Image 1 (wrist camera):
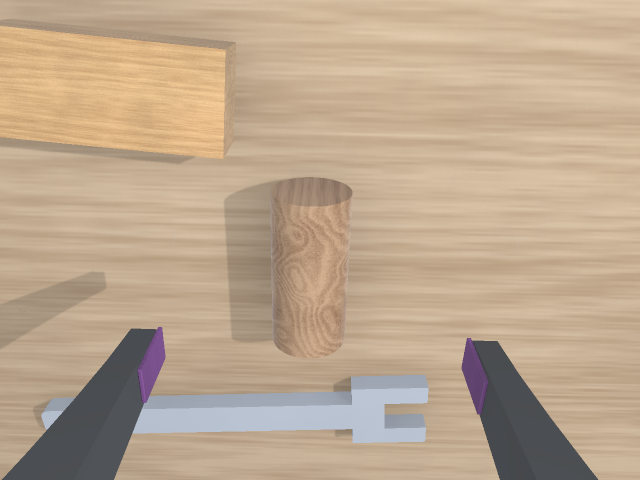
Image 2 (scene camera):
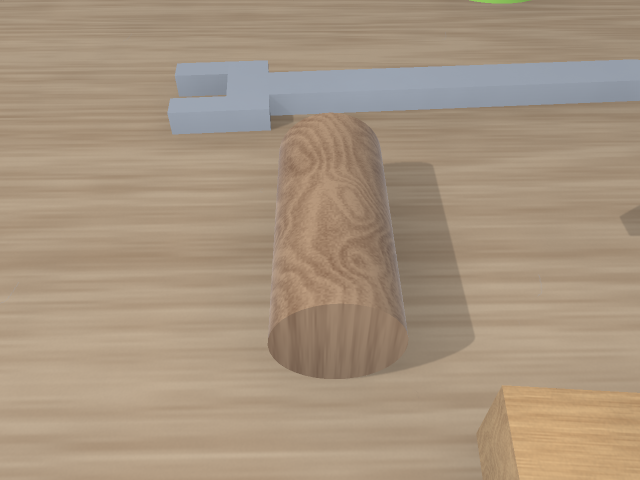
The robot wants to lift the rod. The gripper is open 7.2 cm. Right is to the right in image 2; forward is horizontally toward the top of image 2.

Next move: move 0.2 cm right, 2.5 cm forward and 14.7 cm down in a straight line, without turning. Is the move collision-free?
Yes.
